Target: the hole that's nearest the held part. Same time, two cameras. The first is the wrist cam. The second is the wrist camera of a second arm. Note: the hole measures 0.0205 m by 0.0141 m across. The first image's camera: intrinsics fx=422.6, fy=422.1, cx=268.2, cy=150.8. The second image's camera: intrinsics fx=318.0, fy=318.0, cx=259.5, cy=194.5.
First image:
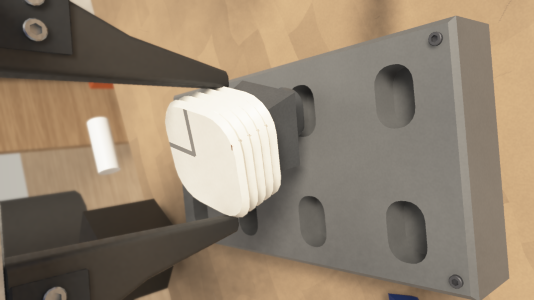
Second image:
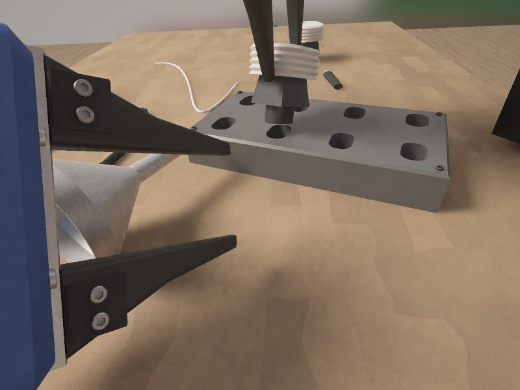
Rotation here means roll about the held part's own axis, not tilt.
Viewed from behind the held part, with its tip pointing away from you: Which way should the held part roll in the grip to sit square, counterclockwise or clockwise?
Counterclockwise
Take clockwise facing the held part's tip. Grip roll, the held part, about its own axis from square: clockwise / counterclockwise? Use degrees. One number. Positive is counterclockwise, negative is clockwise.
+20
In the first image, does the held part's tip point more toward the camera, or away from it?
Away
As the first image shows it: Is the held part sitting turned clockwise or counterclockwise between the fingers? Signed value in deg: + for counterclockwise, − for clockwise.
-20
